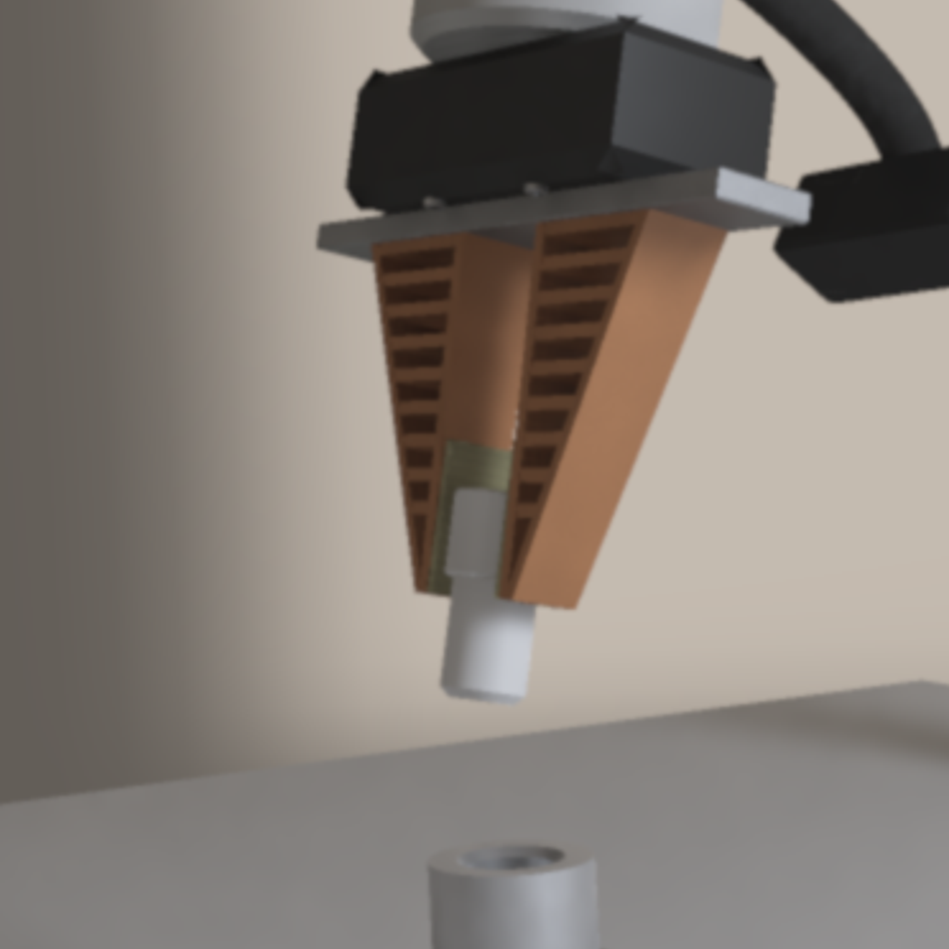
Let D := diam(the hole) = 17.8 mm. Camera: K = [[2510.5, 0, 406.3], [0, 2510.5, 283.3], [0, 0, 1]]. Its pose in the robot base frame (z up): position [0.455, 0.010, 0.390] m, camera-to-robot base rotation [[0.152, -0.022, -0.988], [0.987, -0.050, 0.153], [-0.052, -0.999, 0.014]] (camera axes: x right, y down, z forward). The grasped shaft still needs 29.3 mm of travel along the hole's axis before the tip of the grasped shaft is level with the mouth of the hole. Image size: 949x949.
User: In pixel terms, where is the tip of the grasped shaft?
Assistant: [481, 701]

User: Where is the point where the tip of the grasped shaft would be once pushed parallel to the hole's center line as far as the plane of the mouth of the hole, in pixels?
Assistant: [489, 848]

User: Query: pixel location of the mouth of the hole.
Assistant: [510, 857]

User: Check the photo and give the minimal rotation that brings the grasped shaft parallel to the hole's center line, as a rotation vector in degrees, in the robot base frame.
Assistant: [12, 7, 0]

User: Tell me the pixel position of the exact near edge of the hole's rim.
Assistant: [511, 867]

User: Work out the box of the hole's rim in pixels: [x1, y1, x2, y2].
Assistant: [465, 847, 556, 867]

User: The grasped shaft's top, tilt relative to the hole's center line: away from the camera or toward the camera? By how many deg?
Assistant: Away, 9°

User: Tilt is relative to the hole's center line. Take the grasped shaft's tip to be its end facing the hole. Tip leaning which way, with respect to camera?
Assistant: Toward the camera.

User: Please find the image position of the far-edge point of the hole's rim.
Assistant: [510, 847]

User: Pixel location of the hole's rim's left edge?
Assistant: [465, 859]

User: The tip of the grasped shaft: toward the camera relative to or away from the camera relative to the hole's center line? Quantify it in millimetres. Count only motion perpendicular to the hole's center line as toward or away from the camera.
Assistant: Hard to tell from this view: probably between 2.0 mm away and 12.0 mm away. A closer look or another angle would help.

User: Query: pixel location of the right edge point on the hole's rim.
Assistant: [556, 855]

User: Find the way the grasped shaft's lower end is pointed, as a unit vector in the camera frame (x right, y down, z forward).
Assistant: [-0.13, 0.98, -0.16]

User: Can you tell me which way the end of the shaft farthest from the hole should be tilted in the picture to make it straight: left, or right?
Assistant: Left

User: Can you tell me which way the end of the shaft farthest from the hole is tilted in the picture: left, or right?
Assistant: Right

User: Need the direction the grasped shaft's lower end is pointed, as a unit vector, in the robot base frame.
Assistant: [0.12, -0.20, -0.97]

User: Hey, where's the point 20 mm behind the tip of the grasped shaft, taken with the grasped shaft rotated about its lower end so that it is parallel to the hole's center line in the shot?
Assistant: [475, 600]
